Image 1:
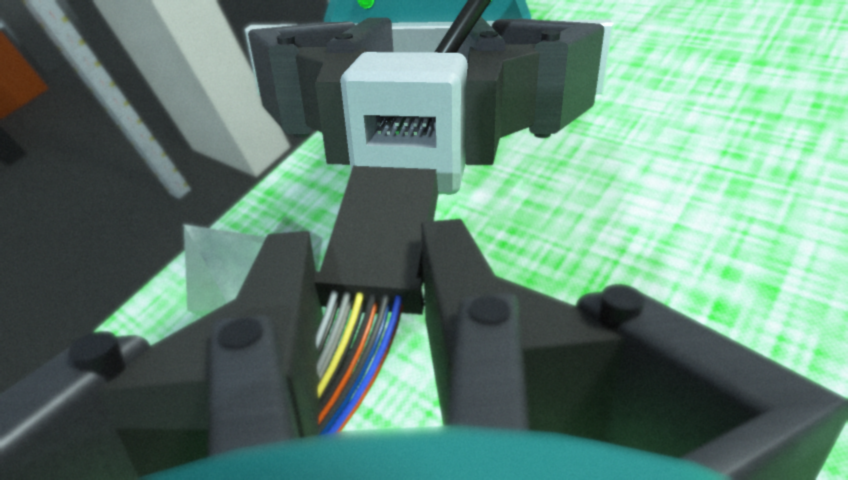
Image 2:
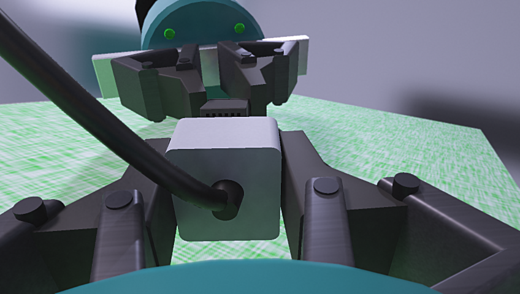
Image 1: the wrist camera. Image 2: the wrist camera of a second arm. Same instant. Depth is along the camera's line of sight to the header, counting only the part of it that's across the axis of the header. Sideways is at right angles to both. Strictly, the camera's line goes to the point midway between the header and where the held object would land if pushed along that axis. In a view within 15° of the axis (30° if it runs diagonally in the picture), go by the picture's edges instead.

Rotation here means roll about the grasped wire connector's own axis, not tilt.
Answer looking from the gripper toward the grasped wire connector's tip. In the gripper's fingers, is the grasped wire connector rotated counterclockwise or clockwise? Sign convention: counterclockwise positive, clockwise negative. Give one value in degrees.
5

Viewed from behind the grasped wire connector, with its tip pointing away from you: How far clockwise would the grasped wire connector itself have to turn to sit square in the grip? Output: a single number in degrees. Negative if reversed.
5

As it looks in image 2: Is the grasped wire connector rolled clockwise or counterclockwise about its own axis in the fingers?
Clockwise
